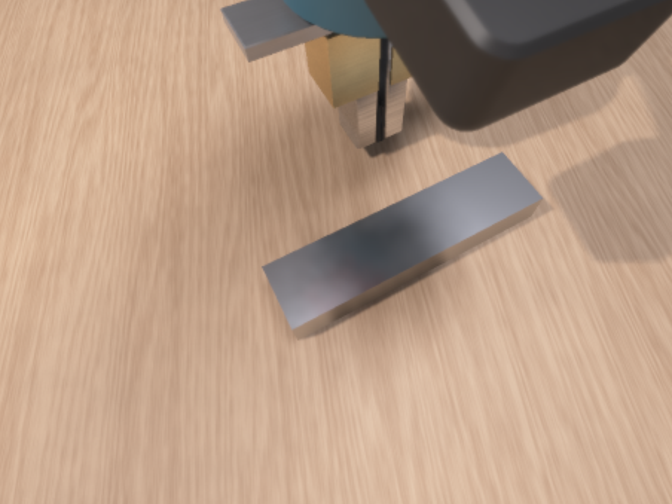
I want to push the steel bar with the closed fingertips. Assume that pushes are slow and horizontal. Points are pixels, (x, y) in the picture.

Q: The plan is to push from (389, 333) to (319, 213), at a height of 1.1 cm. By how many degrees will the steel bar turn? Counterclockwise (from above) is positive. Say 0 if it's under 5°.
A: -46
